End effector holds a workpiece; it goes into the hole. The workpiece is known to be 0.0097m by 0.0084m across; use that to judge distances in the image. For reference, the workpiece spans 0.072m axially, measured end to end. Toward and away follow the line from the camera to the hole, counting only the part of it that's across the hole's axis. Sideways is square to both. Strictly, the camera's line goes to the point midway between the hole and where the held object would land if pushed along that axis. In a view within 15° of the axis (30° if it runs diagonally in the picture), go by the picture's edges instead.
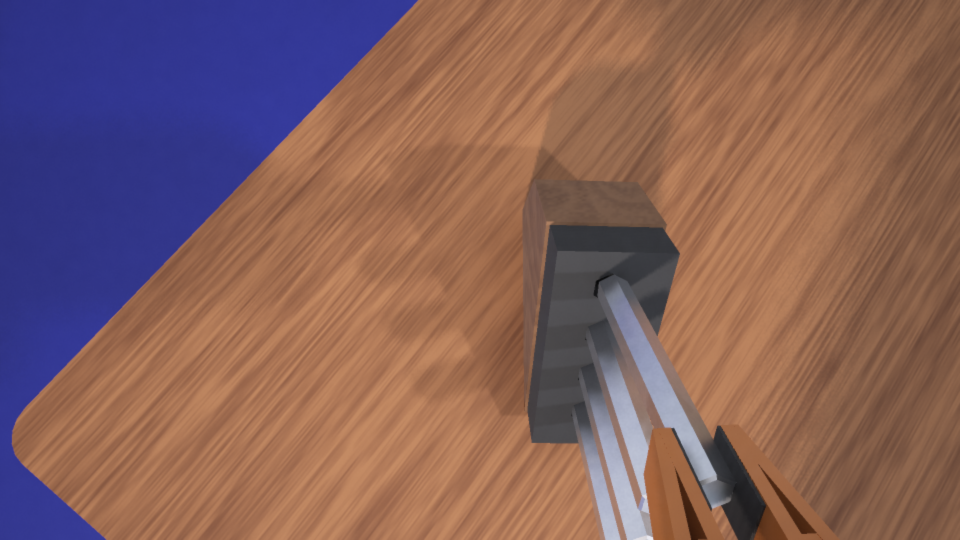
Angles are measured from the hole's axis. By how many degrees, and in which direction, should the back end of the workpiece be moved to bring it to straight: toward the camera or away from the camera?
2°, away from the camera
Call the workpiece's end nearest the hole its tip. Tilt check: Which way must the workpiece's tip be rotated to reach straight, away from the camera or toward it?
The tip must be rotated 2° toward the camera.
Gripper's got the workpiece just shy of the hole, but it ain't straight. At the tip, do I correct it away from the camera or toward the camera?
Toward
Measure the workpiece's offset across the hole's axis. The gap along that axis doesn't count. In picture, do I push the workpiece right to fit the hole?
No
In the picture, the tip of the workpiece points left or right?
left
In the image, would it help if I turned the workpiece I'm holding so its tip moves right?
Yes
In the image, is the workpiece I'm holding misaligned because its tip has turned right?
No
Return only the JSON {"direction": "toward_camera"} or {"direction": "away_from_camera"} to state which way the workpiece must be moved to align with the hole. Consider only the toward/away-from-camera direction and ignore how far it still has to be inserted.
{"direction": "away_from_camera"}
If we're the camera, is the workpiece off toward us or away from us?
toward us
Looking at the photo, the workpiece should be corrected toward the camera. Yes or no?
No
